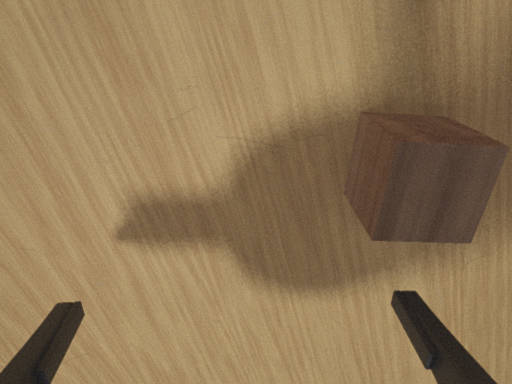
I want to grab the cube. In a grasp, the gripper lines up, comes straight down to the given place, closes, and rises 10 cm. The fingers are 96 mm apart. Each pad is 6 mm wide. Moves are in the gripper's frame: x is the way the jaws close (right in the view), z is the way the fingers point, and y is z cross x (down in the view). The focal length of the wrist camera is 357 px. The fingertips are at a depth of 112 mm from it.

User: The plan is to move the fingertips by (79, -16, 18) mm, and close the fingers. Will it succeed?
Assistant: No
